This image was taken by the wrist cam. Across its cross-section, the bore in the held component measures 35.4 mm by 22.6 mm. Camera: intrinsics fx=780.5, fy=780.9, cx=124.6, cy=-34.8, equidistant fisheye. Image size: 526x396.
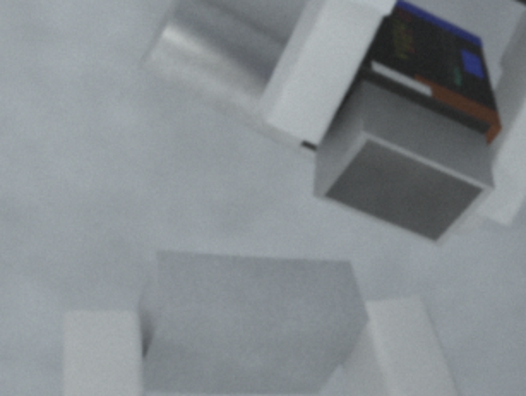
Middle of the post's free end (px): (404, 193)
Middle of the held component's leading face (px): (237, 297)
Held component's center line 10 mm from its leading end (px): (244, 338)
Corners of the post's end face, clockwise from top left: (362, 130), (495, 188), (439, 247), (312, 196)
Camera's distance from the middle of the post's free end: 17.2 cm
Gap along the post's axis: 27.2 mm
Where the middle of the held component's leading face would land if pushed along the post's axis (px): (253, 202)
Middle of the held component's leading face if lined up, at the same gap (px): (407, 291)
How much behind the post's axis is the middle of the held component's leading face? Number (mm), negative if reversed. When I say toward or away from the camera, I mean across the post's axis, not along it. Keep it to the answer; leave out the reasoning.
+4.3
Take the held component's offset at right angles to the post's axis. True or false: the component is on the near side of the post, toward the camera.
False
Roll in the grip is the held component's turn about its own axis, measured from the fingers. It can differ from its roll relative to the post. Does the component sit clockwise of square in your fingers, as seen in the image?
Yes
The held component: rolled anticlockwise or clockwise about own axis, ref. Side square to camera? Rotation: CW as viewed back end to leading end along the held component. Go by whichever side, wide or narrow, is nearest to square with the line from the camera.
Clockwise
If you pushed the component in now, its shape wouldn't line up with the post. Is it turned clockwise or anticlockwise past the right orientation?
It's turned anticlockwise past it.
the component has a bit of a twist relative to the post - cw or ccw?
ccw
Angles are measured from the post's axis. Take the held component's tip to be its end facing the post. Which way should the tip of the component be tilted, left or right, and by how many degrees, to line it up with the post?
Right, 16 degrees
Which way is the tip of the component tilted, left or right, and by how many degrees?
Left, 16 degrees
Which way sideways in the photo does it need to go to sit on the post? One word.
right
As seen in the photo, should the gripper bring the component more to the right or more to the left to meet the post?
It should bring it more to the right.
